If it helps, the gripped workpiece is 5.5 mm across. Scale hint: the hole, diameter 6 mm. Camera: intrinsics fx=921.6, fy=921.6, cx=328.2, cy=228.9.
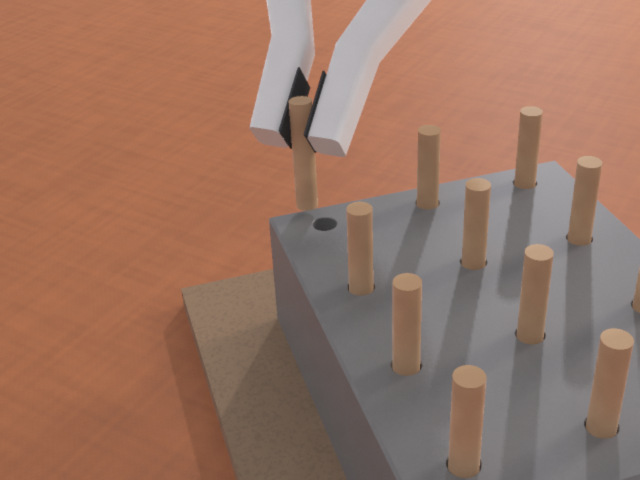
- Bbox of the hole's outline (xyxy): [312, 217, 336, 230]
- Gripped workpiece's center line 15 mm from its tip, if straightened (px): x=304, y=153
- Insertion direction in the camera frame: [0.04, 0.83, 0.55]
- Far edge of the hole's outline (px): x=324, y=217
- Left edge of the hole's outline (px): x=312, y=224
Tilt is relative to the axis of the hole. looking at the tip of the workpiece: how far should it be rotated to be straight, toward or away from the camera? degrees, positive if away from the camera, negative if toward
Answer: +3.5°
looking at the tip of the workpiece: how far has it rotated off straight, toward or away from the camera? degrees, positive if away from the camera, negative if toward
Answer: -3.5°
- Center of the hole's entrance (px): x=324, y=223
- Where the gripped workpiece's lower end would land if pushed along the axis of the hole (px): x=307, y=211
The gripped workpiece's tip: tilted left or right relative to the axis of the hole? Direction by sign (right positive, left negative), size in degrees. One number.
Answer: +0.4
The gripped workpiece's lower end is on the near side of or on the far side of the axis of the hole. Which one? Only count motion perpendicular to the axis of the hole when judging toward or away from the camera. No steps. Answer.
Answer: Far side
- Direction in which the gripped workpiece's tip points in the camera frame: [0.05, 0.86, 0.50]
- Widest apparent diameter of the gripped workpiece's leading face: 22 px
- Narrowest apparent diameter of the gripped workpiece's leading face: 10 px
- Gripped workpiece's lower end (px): x=307, y=205
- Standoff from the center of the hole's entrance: 1.7 mm
